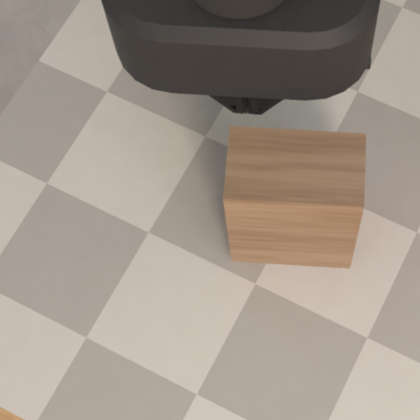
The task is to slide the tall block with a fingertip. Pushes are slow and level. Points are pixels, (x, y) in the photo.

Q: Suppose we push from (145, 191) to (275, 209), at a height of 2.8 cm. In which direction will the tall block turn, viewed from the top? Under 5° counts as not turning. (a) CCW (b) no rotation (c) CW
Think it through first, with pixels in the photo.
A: In the photo, it goes mostly right.
The center of mass is at (294, 202). Projected to the push's height, it's at (293, 211).
The push's line passes through the center of mass.
Pushing right, through the center of mass, slides it with almost no turn.
Answer: b
